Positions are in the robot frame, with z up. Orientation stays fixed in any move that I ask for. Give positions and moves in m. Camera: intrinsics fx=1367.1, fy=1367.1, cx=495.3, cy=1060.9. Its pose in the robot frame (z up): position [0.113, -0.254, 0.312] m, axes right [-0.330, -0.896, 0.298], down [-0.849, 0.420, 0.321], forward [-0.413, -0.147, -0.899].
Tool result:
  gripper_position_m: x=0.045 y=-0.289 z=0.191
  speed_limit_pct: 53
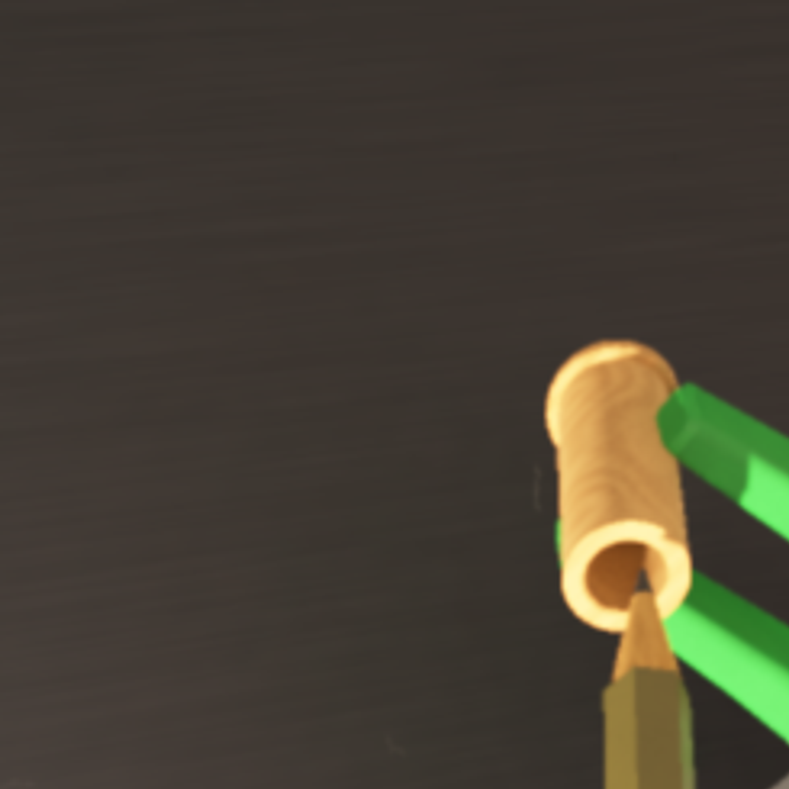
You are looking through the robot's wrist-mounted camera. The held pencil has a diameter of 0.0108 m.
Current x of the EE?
0.045
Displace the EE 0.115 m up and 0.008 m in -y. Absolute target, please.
x=0.045 y=-0.297 z=0.306
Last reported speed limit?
53%
